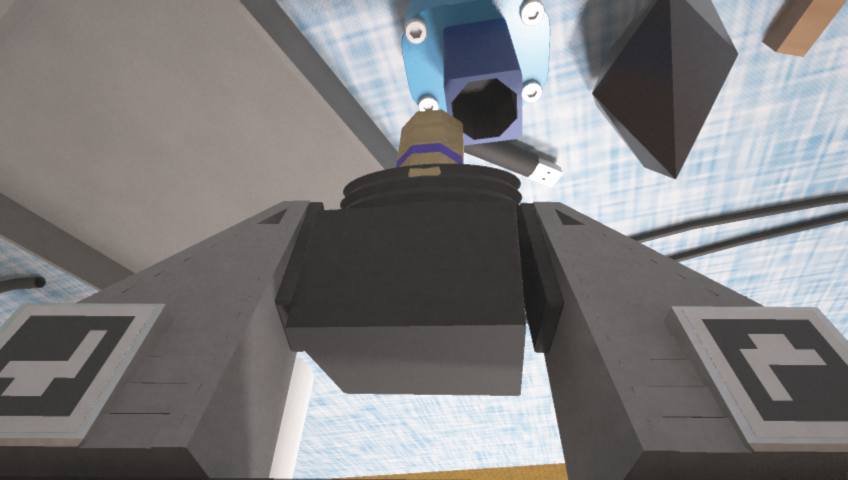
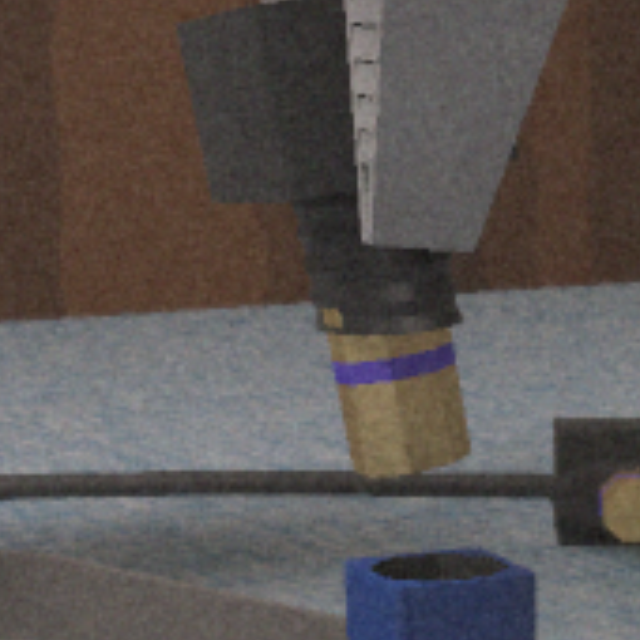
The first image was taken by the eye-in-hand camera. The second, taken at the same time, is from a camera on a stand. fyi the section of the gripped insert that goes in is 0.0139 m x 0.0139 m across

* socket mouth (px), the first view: (484, 110)
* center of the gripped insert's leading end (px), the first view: (433, 133)
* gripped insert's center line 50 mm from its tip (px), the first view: (419, 333)
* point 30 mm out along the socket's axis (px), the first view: (495, 185)
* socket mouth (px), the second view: (438, 567)
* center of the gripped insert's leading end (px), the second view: (413, 464)
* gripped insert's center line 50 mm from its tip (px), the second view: (336, 46)
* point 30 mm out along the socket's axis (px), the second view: (432, 315)
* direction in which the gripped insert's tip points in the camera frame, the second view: [0.16, 0.93, 0.33]
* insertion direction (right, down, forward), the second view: [0.00, 0.95, 0.33]
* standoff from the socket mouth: 11 mm
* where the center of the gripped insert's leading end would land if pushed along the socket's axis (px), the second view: (415, 547)
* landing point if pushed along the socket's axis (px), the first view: (433, 111)
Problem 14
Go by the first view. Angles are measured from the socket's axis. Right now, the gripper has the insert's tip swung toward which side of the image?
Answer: Right
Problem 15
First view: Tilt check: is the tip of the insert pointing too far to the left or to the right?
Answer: right
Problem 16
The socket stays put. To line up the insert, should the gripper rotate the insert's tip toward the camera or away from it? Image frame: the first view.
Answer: Rotate the tip 8° away from the camera.
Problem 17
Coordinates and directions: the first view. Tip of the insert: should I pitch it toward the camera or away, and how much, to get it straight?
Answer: Away, 8°
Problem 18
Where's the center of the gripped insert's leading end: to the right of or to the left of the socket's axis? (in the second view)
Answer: left
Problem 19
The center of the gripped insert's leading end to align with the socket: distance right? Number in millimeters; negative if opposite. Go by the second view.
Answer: 3
